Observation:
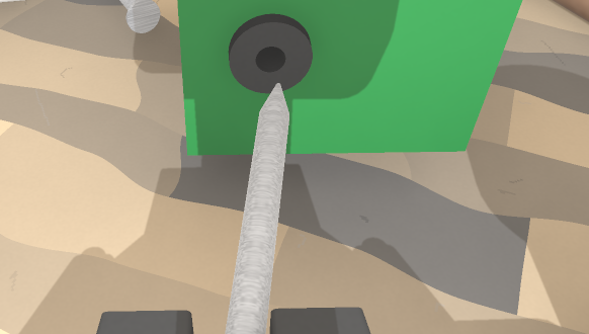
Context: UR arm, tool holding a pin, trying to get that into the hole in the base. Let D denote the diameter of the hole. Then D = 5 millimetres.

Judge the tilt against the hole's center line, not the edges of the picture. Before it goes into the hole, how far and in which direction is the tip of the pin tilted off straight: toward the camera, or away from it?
5° toward the camera

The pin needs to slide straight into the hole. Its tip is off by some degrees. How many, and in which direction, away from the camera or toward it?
5 degrees, toward the camera.

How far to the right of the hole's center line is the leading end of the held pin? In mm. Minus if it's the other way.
0.7

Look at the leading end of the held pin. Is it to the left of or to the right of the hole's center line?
Right

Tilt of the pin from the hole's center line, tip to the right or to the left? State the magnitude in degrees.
Right, 10°

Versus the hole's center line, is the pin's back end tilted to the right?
No
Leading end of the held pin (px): (278, 84)
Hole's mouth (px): (270, 59)
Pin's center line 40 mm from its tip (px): (247, 316)
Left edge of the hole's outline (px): (255, 61)
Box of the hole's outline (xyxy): [255, 46, 285, 72]
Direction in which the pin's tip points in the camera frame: [0.16, -0.77, 0.61]
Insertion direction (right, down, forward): [0.01, -0.71, 0.71]
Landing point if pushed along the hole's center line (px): (275, 59)
